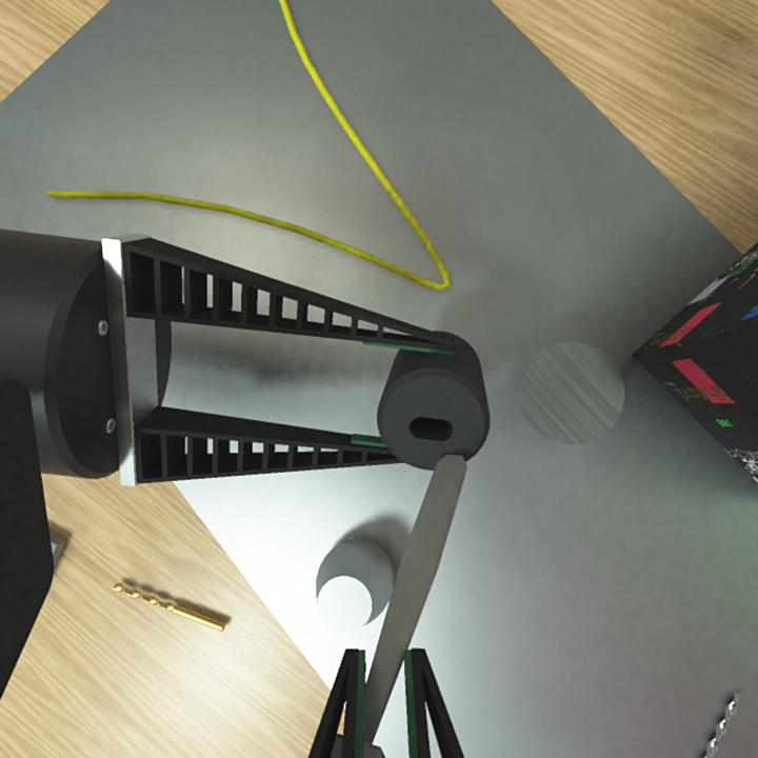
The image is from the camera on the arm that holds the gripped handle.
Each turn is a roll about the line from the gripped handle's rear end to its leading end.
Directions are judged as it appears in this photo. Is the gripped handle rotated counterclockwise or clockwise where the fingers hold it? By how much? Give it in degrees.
14° counterclockwise
